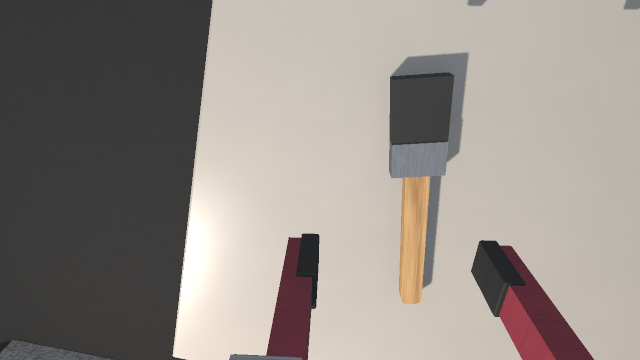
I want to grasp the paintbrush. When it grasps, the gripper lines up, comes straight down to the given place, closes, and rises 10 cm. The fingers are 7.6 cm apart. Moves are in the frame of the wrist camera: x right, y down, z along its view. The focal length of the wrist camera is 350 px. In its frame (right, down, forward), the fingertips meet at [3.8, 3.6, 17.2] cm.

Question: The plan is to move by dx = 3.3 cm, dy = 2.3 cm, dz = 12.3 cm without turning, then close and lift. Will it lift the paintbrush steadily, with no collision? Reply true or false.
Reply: true

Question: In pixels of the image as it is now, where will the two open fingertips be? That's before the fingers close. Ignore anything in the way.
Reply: [359, 248] and [449, 251]
